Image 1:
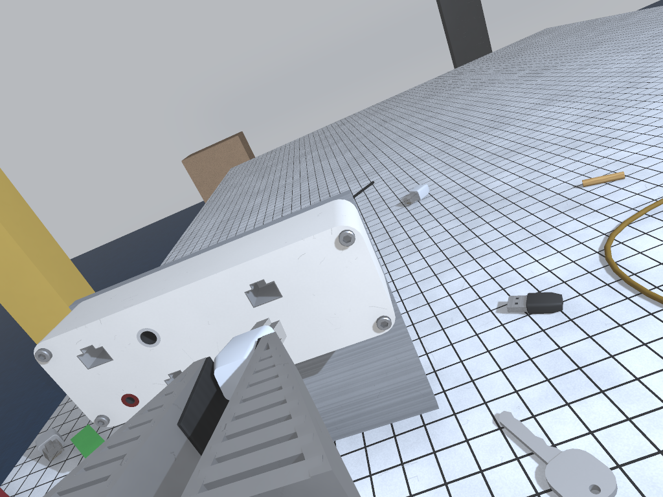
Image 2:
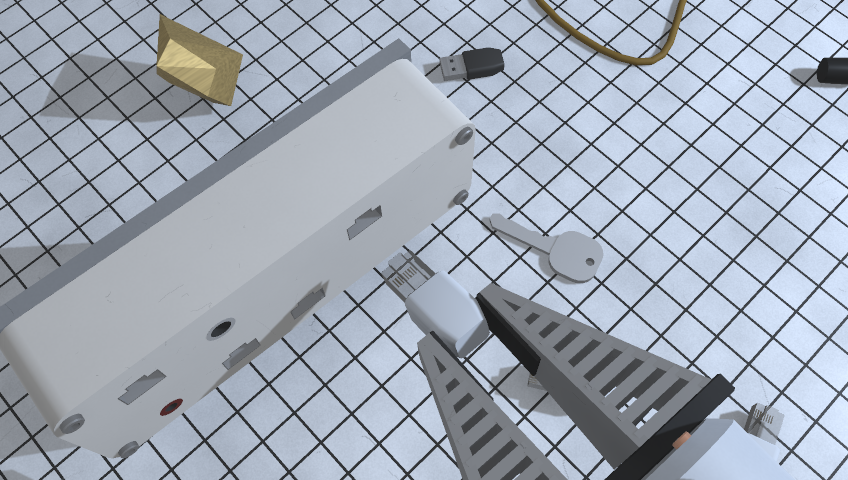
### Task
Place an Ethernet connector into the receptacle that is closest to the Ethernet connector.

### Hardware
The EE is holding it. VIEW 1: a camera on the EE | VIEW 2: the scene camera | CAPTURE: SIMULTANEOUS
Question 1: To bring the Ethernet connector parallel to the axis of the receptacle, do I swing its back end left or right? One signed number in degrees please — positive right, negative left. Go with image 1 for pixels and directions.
10

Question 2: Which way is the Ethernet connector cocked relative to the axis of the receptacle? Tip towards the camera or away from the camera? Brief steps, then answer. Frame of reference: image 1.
Tip at (269, 333)
30 mm back along its center line: (244, 370)
If it were straight, that would be at (256, 393)
The difference has a component of 17.7 px towards the camera
At about 2.6 px/mm, that's 17.7 / 2.6 = 6.8 mm
Its back end leans asin(6.8 / 30) = 13° that way, so its tip points away from the camera
Answer: Away

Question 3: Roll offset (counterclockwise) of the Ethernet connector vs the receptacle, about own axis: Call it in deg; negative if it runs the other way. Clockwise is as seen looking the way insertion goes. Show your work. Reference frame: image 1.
Across its tip, its midline runs from (264, 322) to (273, 343)
Matched to the receptacle, that would run from (264, 322) to (273, 344)
So it's rolled about 1° counterclockwise
Answer: 1

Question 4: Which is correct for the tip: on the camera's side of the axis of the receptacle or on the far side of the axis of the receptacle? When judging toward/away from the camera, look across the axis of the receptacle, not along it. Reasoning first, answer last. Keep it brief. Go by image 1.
Image 1: tip at (269, 333), receptacle at (263, 294)
Image 2: tip at (397, 266), receptacle at (364, 222)
Let g be the gap along the axis, d the offset away from image 1's camera, and s the offset to the right in image 1
s ≈ 5.4 mm
In image 1 it looks 13.1 mm out along the axis: 0.53 g + 0.85 d - 0.03 s = 13.1
In image 2 it looks 16.9 mm out along the axis: 0.92 g + 0.25 d + 0.3 s = 16.9
Solving: g = 14.9 mm, d = 6.3 mm
Answer: Far side

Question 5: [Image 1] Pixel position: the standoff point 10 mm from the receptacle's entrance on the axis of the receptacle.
(259, 308)

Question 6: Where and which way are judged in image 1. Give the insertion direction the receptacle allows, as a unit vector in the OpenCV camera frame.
[-0.01, -0.41, 0.91]

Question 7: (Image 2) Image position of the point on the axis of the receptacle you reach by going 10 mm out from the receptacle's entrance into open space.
(385, 245)

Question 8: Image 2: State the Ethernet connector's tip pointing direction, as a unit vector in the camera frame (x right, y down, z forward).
[-0.61, -0.55, 0.56]

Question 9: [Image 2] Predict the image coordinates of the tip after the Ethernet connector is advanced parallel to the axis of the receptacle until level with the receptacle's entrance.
(368, 233)

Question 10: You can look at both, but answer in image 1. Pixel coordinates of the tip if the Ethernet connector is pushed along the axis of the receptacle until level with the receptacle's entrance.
(273, 310)

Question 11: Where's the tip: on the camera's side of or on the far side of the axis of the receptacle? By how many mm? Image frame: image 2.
Far side, 8.2 mm
